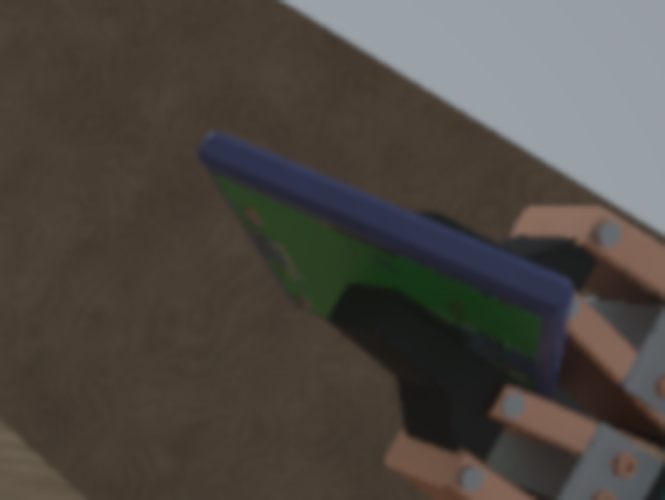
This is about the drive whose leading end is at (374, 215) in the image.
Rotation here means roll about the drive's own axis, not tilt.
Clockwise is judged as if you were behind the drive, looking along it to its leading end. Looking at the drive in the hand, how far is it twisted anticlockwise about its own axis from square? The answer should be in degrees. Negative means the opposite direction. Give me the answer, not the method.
-2

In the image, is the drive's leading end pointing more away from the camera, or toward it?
toward

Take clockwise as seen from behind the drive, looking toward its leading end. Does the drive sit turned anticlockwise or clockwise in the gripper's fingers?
clockwise
